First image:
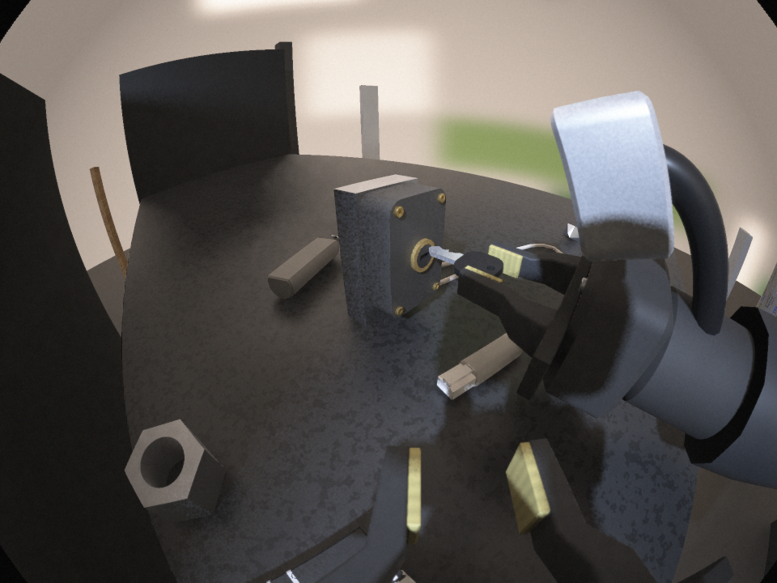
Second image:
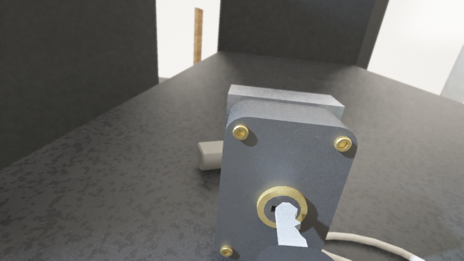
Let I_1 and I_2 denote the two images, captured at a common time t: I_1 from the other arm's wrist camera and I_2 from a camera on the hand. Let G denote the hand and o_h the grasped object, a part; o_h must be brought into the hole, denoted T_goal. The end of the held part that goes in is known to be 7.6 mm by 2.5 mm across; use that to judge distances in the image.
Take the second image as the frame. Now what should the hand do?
Tilt the part's back end 2 degrees away from the viewer, pivoting on its tip. Twist it 6 degrees clockwise, as seen from its back end. Move the part 1.6 mm to the left and 5.1 mm away from the viewer. Then guide it straight in.

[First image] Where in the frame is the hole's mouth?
[424, 256]

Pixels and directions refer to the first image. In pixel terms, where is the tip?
[430, 249]

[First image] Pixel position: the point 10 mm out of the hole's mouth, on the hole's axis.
[440, 262]

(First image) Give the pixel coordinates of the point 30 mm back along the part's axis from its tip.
[480, 267]

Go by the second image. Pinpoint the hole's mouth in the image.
[282, 210]

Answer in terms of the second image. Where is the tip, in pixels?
[285, 205]

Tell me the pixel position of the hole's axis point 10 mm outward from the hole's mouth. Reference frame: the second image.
[285, 231]

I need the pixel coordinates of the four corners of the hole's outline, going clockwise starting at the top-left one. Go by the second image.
[271, 205], [293, 208], [292, 214], [270, 211]

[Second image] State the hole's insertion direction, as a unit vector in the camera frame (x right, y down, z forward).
[0.07, -0.40, 0.92]

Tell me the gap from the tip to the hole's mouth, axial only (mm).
3.5 mm

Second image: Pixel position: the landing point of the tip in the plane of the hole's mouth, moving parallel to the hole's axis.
[284, 198]

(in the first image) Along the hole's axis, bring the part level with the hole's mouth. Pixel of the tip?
[425, 247]

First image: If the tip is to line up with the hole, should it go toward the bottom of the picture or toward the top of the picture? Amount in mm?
Down, 4.5 mm

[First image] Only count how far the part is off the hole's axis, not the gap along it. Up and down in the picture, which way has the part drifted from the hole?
Up
